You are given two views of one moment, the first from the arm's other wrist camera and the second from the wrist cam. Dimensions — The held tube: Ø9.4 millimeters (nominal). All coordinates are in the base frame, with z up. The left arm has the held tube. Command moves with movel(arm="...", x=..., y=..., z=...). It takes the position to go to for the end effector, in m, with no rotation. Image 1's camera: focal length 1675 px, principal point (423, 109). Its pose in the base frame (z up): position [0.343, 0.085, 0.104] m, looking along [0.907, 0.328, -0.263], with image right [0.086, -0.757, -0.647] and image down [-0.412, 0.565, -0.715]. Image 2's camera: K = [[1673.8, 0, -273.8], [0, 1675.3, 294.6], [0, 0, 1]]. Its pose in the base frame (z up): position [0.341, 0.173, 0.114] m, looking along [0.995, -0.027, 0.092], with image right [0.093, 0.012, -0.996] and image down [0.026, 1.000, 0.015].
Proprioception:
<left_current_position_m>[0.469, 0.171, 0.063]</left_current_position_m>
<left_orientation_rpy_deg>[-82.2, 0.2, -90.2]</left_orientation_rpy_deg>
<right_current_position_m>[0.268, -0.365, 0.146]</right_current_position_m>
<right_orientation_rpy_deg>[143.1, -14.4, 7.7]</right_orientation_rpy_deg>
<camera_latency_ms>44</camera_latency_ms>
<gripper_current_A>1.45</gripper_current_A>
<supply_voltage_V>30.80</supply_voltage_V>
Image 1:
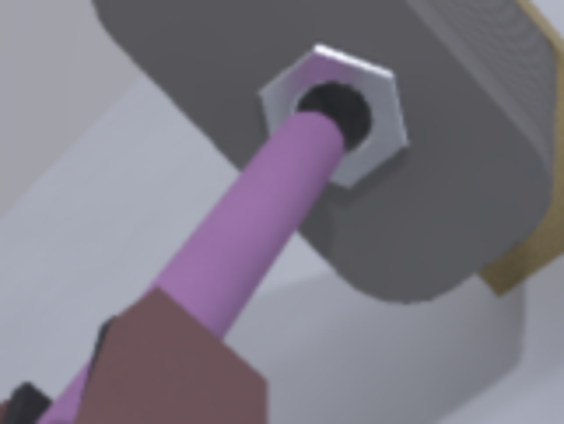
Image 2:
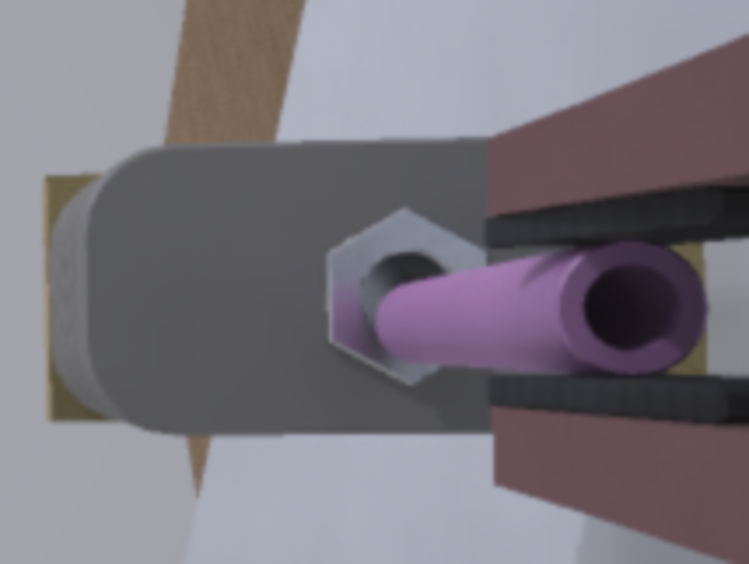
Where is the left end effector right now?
[0.469, 0.171, 0.063]

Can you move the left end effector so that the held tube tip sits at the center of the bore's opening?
movel(arm="left", x=0.473, y=0.168, z=0.063)
